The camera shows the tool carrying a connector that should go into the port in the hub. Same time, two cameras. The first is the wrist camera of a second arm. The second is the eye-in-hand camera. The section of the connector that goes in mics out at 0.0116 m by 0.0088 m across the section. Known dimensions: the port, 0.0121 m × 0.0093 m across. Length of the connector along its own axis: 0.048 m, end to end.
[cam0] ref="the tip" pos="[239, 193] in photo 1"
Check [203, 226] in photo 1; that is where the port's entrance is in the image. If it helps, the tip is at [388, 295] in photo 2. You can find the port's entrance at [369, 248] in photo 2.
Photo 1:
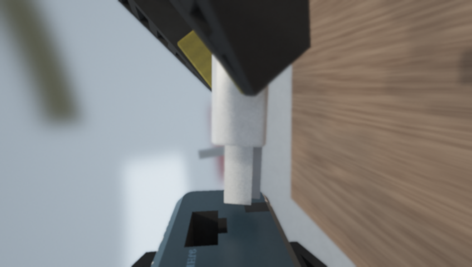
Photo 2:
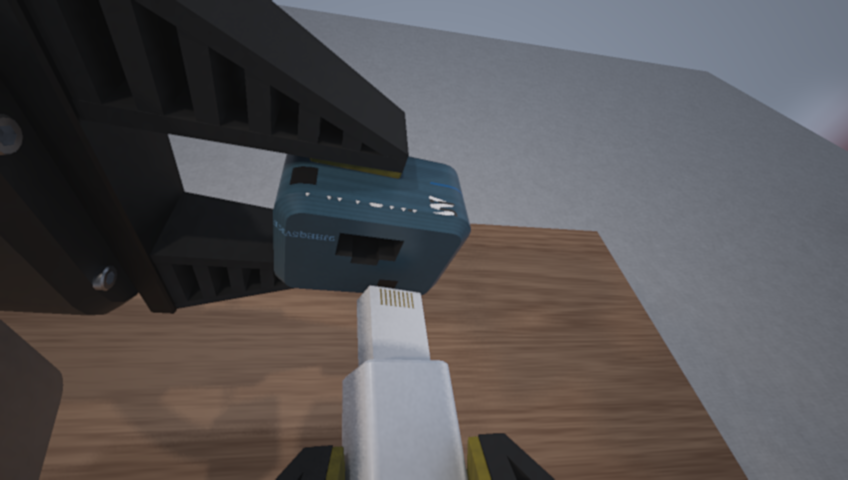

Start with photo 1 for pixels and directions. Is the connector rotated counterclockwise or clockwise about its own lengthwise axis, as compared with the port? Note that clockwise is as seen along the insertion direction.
Clockwise

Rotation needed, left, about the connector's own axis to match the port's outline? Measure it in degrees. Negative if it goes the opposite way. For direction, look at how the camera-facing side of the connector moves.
-12

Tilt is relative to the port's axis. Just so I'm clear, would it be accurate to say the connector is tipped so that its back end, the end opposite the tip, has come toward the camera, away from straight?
No

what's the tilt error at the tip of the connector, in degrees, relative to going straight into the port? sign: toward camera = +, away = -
+3°

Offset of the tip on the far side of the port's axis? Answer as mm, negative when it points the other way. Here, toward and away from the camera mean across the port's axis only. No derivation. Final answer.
+6.2

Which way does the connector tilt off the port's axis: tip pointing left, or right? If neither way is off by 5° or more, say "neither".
neither

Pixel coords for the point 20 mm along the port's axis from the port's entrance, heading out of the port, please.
[200, 146]

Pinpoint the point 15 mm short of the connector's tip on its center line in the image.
[241, 139]

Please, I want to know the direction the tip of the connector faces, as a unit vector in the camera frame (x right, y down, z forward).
[-0.02, 0.99, 0.15]

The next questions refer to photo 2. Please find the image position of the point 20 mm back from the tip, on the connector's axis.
[397, 399]

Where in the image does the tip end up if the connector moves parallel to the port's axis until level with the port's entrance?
[388, 276]

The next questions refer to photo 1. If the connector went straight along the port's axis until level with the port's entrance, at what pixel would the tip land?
[239, 209]

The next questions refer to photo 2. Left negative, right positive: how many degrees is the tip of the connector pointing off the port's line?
-2°

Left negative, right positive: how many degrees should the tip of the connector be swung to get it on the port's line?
2°
